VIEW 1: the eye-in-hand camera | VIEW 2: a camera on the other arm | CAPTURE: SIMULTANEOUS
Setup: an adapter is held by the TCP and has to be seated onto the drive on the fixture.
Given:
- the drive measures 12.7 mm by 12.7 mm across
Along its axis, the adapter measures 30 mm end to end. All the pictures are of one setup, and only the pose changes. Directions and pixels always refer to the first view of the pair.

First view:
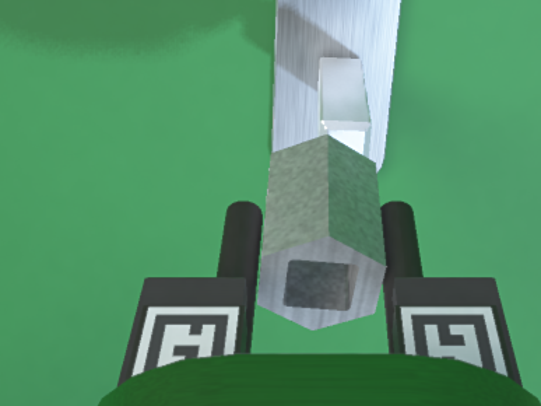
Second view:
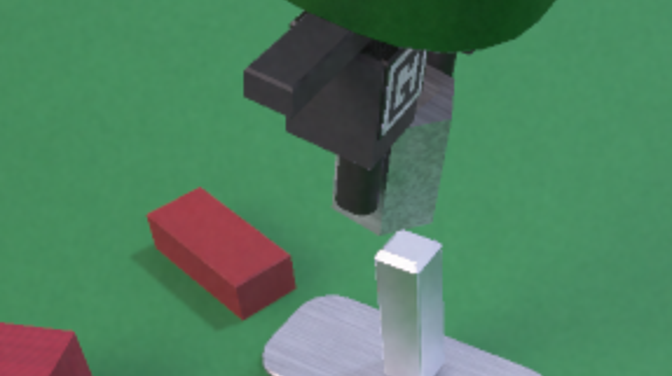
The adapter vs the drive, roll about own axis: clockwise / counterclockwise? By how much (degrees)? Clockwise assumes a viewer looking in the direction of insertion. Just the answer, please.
Clockwise, 4 degrees
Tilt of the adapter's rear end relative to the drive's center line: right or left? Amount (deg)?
Left, 1 degree
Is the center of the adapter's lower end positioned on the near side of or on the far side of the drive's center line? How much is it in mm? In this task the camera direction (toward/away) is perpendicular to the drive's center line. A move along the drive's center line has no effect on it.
Near side, 2.2 mm
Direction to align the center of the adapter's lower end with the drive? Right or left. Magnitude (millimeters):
Right, 6.1 mm
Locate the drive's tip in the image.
(344, 147)

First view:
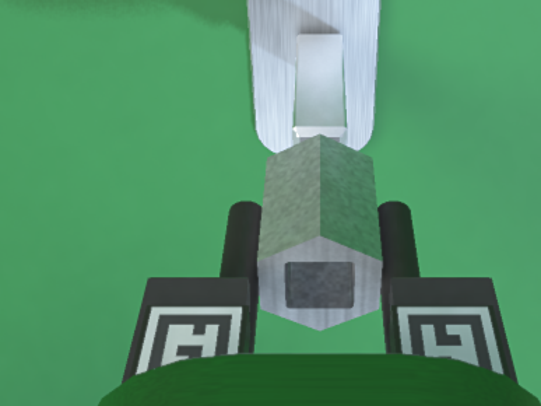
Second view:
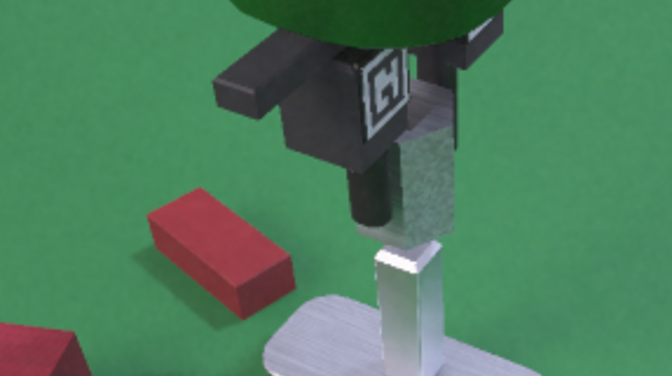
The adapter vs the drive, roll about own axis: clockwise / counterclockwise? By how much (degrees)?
0 degrees
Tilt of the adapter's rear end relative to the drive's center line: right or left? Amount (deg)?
0 degrees
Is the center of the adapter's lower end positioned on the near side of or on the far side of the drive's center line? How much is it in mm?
0.0 mm
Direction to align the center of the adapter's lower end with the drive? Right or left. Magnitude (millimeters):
0.0 mm
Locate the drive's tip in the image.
(319, 153)

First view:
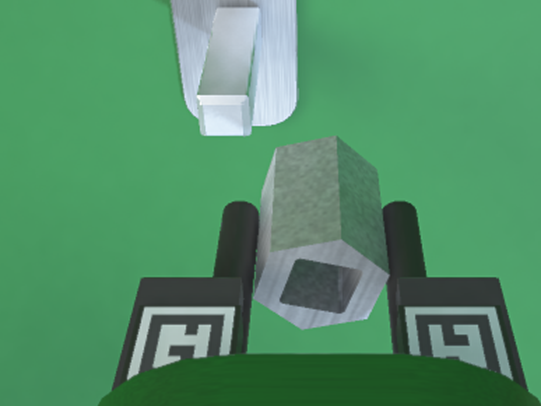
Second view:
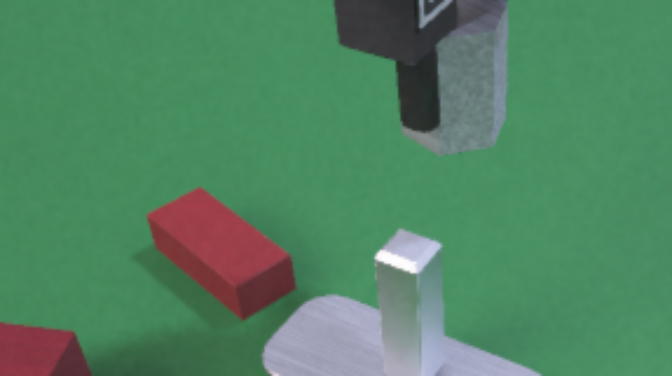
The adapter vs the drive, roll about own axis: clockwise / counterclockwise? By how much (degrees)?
Clockwise, 16 degrees
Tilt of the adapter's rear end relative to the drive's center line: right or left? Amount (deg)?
Right, 1 degree
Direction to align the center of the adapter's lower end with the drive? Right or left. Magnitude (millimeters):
Left, 23.3 mm
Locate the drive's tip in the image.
(223, 120)
